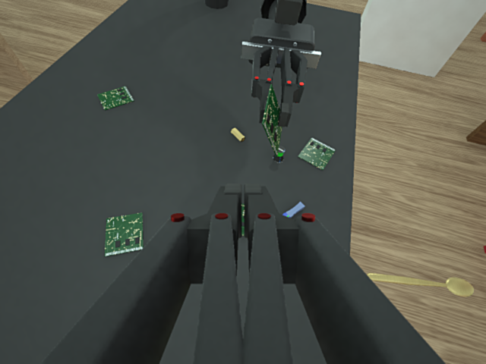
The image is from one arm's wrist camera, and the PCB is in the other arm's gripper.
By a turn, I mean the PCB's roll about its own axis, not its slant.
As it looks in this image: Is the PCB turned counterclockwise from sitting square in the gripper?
yes
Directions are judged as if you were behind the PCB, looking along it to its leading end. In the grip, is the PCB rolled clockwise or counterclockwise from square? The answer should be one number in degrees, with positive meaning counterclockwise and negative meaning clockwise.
-25
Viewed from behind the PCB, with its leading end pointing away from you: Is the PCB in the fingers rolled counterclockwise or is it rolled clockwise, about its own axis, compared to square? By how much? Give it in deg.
25 degrees clockwise
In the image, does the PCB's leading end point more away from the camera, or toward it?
toward
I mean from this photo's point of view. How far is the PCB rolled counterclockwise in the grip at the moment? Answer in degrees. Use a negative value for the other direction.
25
